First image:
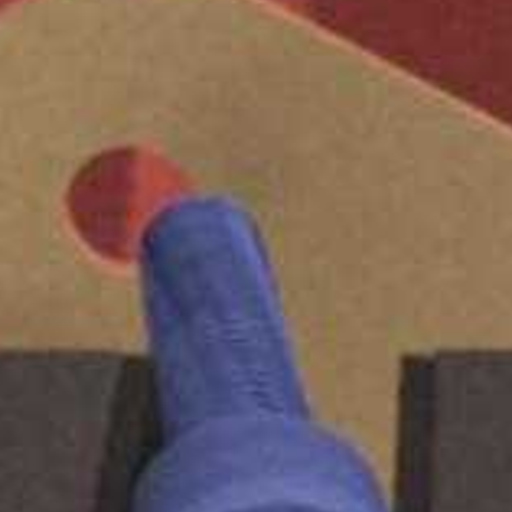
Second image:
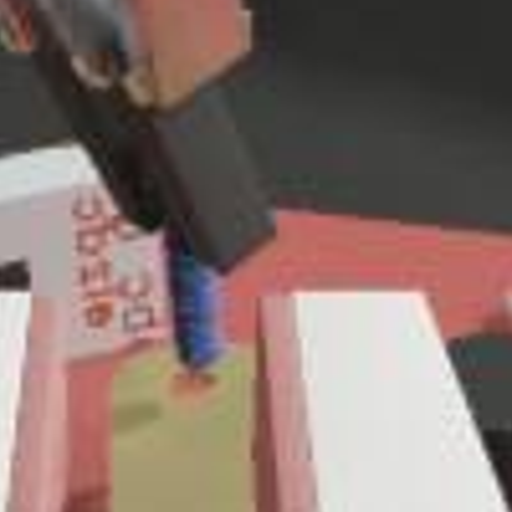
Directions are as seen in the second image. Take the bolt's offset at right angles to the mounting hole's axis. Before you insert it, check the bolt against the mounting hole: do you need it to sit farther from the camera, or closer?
Farther
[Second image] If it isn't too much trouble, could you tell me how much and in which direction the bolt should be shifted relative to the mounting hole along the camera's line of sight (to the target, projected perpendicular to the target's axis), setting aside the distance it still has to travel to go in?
4.5 mm away from the camera
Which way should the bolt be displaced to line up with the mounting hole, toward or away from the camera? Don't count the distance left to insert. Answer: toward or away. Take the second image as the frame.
away
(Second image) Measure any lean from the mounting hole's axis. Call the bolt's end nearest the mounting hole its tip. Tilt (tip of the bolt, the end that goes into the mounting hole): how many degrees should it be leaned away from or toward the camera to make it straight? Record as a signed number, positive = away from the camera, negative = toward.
-9°
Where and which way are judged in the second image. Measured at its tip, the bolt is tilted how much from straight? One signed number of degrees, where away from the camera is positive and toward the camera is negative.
+9°
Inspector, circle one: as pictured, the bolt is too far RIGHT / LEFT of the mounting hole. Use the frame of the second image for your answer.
Right
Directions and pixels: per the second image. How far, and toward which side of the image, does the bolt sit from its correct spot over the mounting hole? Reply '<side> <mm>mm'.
right 2.0mm
